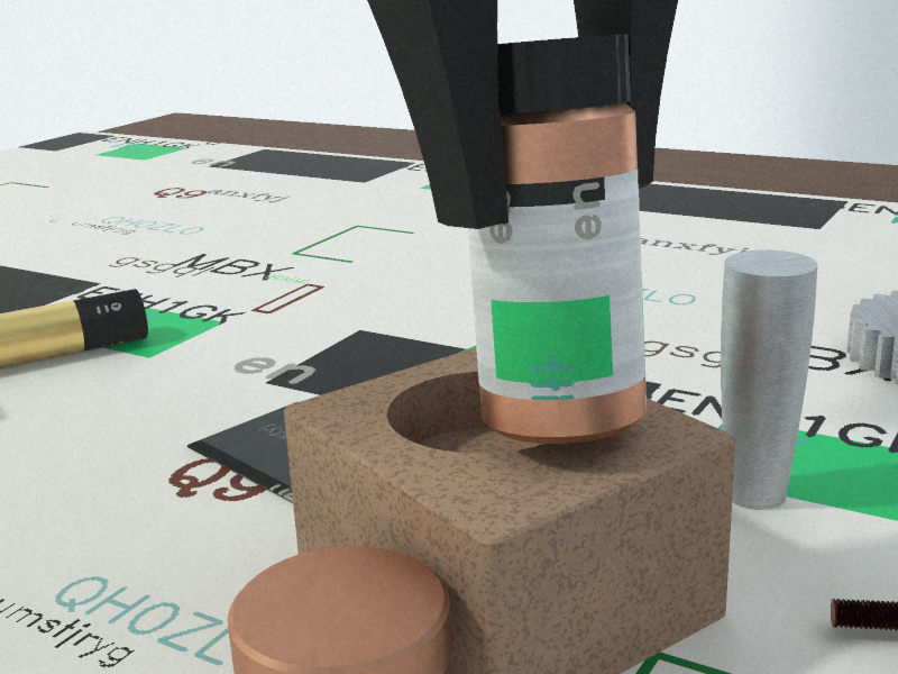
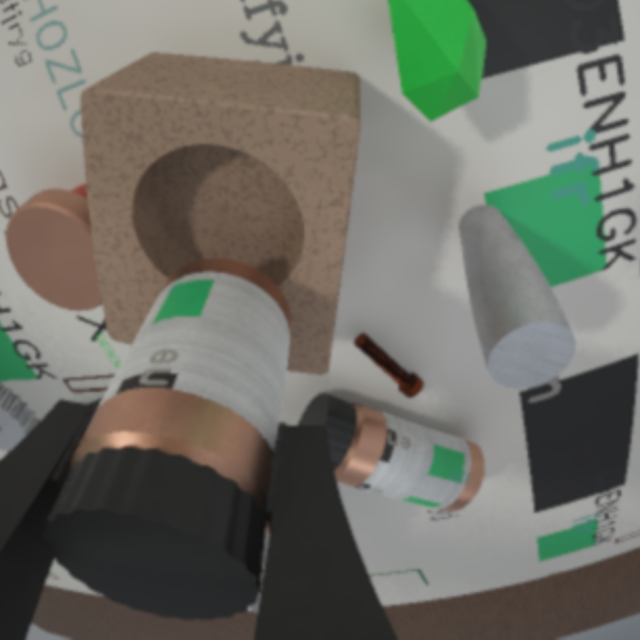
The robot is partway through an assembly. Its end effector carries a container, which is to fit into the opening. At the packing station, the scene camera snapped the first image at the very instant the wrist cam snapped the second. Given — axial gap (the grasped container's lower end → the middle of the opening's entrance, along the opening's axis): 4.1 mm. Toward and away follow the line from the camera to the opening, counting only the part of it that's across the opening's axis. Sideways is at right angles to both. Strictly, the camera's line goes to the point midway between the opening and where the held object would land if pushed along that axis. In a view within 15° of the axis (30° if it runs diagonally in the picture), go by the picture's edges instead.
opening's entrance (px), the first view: (484,409)
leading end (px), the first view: (564,420)
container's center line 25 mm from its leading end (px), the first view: (557,297)
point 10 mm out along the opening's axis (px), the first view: (483,365)
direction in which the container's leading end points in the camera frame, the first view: [0.08, 0.97, 0.24]
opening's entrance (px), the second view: (215,228)
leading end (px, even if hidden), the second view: (225,313)
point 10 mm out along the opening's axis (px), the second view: (204,251)
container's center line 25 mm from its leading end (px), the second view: (206,375)
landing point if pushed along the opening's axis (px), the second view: (228,303)
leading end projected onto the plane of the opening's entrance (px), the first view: (564,438)
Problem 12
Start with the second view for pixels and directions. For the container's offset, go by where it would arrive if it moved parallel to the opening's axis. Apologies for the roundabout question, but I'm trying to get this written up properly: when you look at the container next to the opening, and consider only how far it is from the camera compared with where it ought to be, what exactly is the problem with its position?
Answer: It's too far from the camera
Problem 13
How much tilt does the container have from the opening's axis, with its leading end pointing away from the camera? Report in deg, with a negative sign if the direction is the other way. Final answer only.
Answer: +8
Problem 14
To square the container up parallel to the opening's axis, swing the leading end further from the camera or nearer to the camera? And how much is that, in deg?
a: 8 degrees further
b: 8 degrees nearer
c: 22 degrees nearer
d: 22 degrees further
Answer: b
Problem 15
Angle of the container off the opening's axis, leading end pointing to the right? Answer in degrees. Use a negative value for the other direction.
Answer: 0
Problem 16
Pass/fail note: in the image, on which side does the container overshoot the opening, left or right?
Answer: Right
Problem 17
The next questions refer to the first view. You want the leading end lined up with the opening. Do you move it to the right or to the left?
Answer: left
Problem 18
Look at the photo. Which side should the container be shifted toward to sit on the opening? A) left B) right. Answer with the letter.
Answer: A
